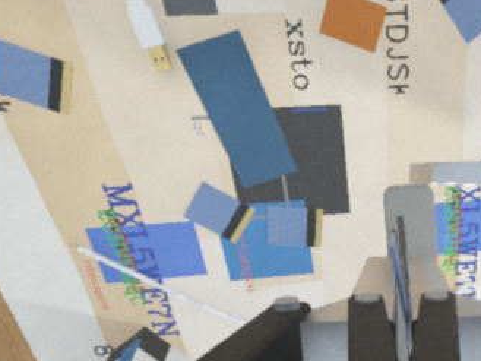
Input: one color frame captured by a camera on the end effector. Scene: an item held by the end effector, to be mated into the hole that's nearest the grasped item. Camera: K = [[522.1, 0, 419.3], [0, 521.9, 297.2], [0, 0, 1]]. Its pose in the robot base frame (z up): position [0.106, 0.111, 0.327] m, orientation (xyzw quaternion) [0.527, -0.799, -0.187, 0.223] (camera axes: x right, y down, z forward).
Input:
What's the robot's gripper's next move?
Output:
Twist the item 6° clockwise, as seen from its rear end. Then slide it straight in.
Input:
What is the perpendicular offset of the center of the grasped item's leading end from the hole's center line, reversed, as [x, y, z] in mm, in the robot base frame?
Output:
[0.1, -0.5, 0.0]
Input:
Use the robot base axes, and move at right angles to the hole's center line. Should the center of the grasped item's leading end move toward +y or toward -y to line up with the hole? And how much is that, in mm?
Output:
0.5 mm -y
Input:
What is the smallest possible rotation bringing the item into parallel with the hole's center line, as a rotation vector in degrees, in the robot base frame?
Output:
[0, 0, 0]
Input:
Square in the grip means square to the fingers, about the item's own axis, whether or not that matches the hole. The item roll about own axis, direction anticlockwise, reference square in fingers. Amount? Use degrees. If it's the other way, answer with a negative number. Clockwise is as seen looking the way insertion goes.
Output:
8
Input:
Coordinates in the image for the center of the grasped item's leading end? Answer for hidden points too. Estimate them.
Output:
(402, 271)
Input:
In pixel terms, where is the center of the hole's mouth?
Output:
(403, 256)
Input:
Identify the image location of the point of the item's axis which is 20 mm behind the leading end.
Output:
(401, 286)
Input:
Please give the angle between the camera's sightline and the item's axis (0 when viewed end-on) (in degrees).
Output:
12
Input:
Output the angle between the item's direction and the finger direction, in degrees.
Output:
4
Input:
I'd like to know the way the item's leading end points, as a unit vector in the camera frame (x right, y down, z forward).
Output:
[-0.03, -0.26, 0.97]
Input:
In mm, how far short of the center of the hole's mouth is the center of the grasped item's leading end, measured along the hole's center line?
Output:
Unclear from nearly end-on: about 11 to 31 mm. A side view would help.
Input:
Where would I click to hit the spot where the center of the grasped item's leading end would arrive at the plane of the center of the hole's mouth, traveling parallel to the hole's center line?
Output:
(402, 256)
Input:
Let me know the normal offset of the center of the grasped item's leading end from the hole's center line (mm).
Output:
0.5
